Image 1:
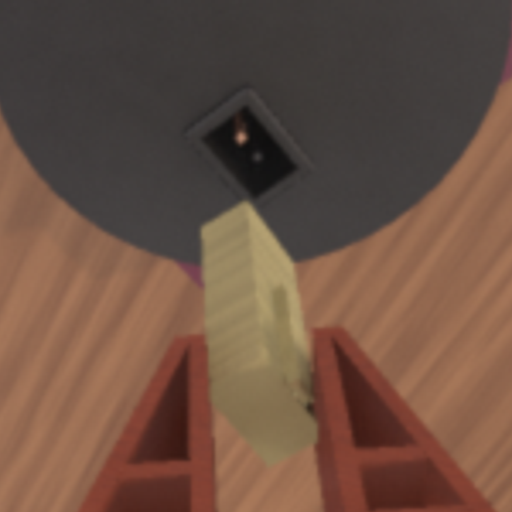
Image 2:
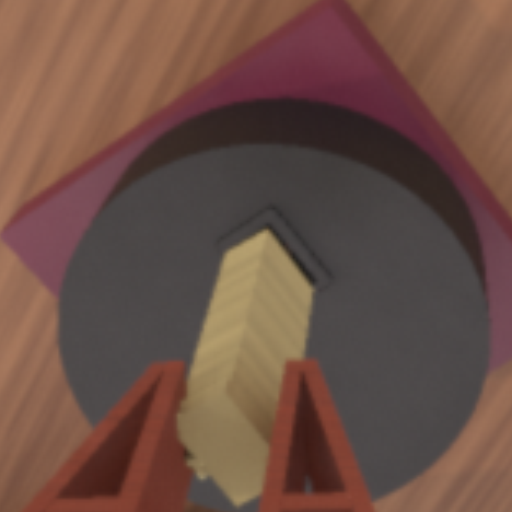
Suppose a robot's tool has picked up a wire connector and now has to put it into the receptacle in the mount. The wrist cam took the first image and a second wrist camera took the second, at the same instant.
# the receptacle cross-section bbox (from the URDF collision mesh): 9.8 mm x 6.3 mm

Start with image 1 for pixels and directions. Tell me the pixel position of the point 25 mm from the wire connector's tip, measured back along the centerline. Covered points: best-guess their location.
(263, 390)
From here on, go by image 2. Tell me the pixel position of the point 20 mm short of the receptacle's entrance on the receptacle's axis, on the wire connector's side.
(246, 367)
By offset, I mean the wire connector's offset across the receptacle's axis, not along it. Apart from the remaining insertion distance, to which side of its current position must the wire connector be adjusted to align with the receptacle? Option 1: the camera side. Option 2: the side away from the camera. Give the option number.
2
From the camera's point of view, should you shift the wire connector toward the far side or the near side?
The far side
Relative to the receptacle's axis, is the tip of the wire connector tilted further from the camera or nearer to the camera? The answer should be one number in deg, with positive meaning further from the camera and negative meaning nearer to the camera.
-1
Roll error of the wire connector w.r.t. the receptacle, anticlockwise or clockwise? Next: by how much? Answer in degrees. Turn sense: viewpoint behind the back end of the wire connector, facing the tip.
Clockwise, 4°
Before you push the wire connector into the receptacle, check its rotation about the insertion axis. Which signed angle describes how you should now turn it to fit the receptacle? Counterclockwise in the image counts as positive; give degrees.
+4°
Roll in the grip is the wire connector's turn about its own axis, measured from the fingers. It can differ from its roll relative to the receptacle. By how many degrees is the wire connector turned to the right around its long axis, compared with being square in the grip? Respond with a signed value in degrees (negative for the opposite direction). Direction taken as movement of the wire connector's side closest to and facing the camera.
-31
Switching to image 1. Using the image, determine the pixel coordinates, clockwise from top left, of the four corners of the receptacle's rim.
(199, 138), (246, 104), (299, 168), (254, 200)
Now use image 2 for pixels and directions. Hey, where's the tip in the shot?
(270, 269)
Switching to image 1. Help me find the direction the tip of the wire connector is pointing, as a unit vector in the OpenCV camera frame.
[-0.07, -0.60, 0.80]
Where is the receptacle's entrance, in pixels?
(250, 153)
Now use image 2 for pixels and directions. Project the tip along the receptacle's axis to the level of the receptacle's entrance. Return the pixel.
(282, 226)
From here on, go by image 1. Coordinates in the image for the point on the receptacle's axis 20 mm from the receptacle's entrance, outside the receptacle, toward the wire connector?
(267, 252)
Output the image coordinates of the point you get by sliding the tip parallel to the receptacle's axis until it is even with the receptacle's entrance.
(240, 197)
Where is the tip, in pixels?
(247, 244)
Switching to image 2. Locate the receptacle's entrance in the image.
(273, 265)
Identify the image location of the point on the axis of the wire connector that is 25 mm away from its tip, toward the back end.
(236, 424)
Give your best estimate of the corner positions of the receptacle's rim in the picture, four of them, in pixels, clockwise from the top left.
(228, 249), (269, 223), (318, 281), (277, 307)
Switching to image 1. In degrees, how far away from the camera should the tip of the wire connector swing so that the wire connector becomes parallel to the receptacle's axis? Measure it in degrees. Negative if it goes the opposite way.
-2
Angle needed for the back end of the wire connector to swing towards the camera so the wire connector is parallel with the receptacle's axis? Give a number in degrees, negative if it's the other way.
-2
